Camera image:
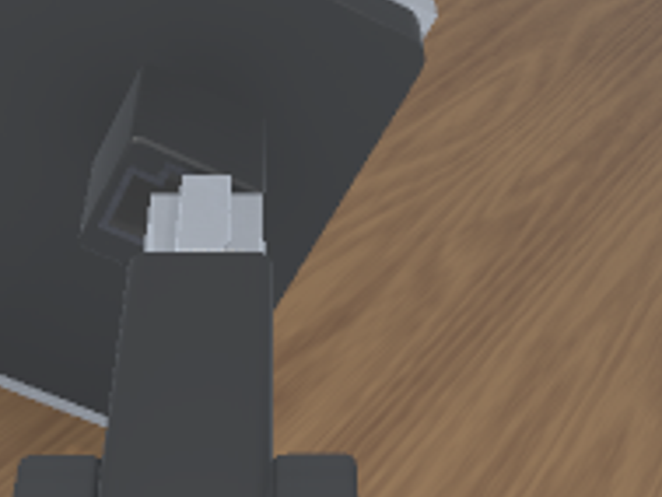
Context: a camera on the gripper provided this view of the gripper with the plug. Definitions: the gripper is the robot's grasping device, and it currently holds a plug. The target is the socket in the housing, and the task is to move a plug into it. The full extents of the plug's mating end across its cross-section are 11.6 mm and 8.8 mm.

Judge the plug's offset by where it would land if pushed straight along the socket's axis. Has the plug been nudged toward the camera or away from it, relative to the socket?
Toward it

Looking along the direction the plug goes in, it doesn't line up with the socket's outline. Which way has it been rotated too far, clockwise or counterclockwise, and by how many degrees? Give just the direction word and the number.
counterclockwise 27.7

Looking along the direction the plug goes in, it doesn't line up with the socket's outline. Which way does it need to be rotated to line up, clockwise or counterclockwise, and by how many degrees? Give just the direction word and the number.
clockwise 27.7

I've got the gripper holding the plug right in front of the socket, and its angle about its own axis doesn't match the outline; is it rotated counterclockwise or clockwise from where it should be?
It's rotated 27.7° counterclockwise from where it should be.

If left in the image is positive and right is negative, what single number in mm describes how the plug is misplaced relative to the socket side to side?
-3.9 mm

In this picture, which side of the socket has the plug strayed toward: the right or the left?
It has strayed toward the right.

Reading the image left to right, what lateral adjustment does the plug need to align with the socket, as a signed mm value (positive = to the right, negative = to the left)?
-3.9 mm
